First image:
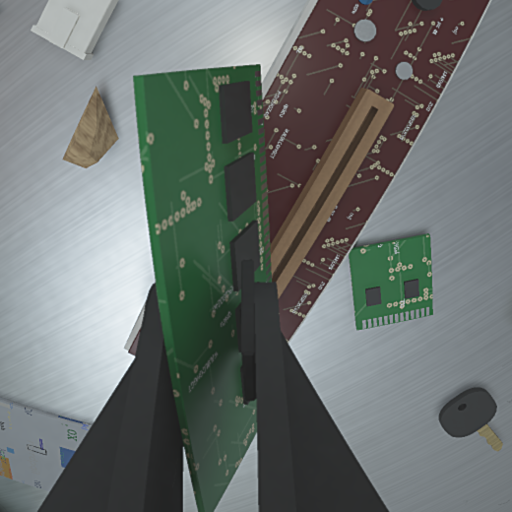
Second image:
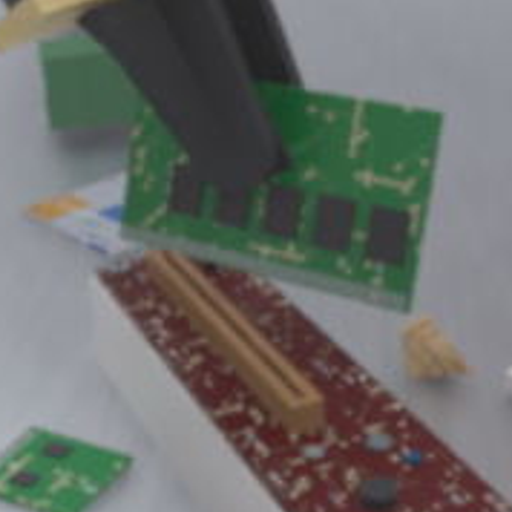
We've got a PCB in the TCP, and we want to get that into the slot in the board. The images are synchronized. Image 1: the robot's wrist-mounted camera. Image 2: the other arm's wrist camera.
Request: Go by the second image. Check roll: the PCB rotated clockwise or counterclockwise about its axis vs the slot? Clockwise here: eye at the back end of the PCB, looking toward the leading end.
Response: counterclockwise
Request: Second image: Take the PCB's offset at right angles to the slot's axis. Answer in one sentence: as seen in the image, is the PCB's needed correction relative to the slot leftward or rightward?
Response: Its needed correction is leftward.
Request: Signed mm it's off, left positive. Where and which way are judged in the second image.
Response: -7.7 mm
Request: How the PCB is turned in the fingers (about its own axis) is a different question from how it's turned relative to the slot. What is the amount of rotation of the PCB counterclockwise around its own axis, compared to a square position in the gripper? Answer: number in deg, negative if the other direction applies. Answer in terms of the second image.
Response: 3
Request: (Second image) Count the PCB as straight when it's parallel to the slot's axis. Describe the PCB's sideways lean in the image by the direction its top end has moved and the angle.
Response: Right, 11°
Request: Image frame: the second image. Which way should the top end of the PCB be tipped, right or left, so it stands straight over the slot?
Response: It should be tipped left.
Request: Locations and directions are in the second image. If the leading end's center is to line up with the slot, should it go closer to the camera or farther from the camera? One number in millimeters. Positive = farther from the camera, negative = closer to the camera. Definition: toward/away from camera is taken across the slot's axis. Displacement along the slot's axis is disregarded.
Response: -1.5
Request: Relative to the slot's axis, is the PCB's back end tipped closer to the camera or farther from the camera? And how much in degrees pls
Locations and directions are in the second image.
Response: 16° farther
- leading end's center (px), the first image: [267, 249]
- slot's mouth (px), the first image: [290, 252]
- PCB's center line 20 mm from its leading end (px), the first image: [234, 288]
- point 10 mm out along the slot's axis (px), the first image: [292, 268]
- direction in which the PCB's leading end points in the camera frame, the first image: [0.33, -0.21, 0.92]
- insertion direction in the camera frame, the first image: [0.01, -0.20, 0.98]
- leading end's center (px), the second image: [254, 273]
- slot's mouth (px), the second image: [224, 315]
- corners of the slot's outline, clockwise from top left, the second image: [161, 255], [168, 253], [302, 392], [294, 394]
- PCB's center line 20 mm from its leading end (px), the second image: [266, 191]
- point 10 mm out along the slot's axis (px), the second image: [222, 279]
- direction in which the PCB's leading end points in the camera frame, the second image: [-0.13, 0.97, 0.22]
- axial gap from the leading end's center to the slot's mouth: 10.6 mm
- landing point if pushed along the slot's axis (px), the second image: [255, 311]
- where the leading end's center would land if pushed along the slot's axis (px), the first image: [266, 233]
